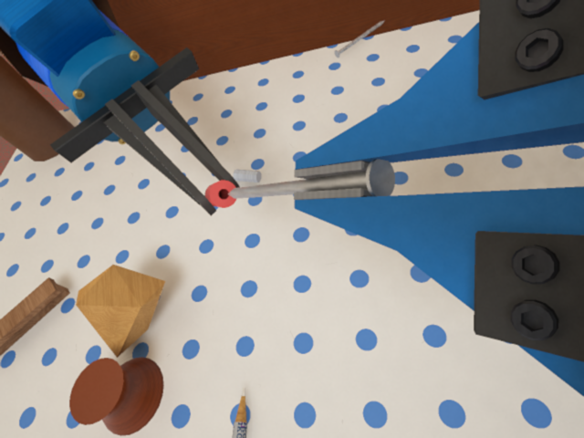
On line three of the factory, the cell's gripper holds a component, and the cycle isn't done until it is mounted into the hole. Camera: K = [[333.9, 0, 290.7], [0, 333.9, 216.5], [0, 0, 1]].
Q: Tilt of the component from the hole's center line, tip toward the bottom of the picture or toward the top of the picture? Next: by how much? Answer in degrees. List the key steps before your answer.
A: Tip at (228, 194)
50 mm back along its center line: (303, 186)
If it were straight, that would be at (253, 191)
The difference has a component of 5.9 px toward the top of the picture
At about 3.46 px/mm, that's 5.9 / 3.46 = 1.7 mm
Its rear end leans asin(1.7 / 50) = 2° that way, so its tip points toward the bottom of the picture
So: 2° down
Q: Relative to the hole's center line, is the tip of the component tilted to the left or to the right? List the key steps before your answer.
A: Tip at (228, 194)
50 mm back along its center line: (303, 186)
If it were straight, that would be at (253, 191)
The difference has a component of 52.9 px to the right
At about 3.31 px/mm, that's 52.9 / 3.31 = 16.0 mm
Its rear end leans asin(16.0 / 50) = 19° that way, so its tip points to the left
So: left
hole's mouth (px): (223, 194)
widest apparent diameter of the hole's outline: 11 px
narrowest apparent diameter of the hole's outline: 11 px
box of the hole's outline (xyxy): [218, 188, 229, 199]
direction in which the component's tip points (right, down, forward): [-0.60, -0.01, 0.80]
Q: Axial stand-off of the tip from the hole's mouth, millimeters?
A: Can't tell exactly when looking along the axis: probably 0 to 11 mm. A look from the side would settle it.
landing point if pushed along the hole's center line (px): (227, 194)
